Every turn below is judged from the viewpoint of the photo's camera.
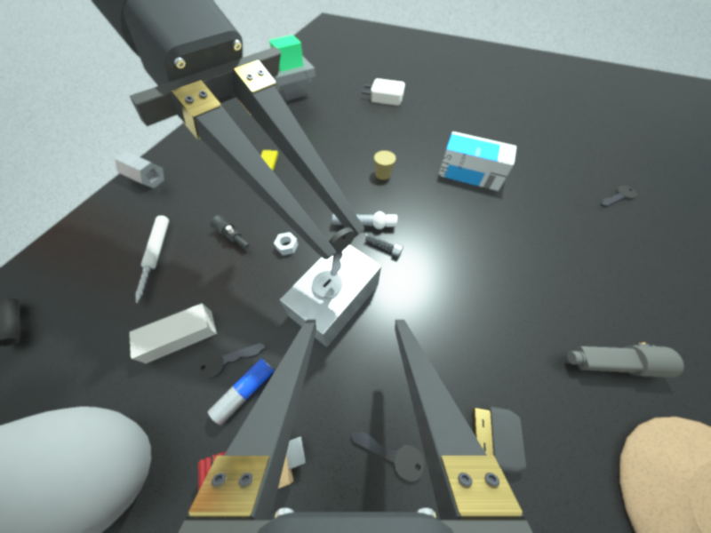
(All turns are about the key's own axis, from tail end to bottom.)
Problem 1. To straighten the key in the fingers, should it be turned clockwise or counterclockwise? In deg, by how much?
Counterclockwise, 7°

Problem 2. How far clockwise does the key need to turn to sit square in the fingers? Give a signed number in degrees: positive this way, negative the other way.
-7
